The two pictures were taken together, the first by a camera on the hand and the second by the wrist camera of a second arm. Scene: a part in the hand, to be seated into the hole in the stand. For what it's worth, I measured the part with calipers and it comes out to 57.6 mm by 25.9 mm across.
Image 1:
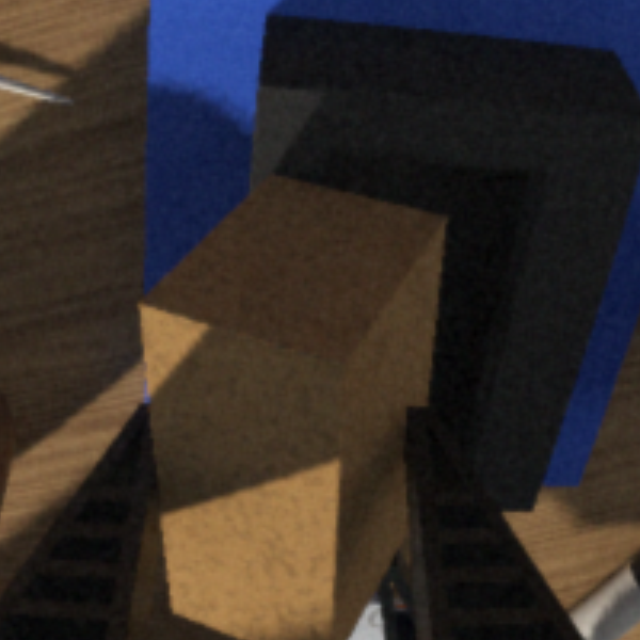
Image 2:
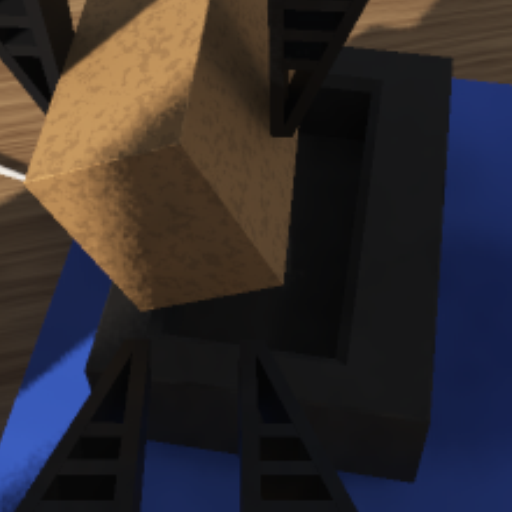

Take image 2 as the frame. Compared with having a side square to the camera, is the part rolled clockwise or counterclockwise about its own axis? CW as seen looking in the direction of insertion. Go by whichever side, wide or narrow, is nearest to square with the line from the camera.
clockwise

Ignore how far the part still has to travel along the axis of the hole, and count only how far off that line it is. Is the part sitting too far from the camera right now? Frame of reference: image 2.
Yes

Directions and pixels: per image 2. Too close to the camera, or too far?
Too far.

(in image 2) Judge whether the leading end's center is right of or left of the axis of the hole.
left

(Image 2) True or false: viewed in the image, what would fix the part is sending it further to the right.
True

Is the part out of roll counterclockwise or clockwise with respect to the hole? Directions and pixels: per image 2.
counterclockwise

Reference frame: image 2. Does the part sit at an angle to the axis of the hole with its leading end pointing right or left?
right

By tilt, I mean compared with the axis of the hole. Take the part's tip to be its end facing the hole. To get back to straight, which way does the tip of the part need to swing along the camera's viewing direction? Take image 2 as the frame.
Away from the camera

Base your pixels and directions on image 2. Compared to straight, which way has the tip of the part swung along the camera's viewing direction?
Toward the camera

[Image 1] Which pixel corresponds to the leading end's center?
(348, 359)

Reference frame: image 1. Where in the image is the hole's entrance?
(400, 338)

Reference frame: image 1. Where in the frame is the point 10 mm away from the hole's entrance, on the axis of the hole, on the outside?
(404, 380)

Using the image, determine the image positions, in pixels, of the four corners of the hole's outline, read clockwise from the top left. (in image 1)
(325, 160), (532, 179), (458, 476), (290, 467)

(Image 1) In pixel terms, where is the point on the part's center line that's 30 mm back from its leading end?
(259, 488)

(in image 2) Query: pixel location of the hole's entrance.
(276, 194)

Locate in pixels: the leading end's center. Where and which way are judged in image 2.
(231, 165)

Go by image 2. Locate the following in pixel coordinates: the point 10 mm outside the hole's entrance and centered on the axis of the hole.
(276, 160)

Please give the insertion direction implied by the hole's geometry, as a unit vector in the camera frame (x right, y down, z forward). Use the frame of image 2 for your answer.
[0.02, 0.66, 0.76]

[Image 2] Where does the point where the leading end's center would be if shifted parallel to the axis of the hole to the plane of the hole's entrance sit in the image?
(232, 187)

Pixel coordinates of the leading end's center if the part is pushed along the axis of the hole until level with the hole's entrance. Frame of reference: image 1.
(347, 333)

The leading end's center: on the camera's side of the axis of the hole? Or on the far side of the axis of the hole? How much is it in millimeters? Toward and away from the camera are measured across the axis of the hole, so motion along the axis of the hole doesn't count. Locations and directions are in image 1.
camera's side, 1.8 mm

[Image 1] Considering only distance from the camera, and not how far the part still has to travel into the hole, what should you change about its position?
Move it farther from the camera
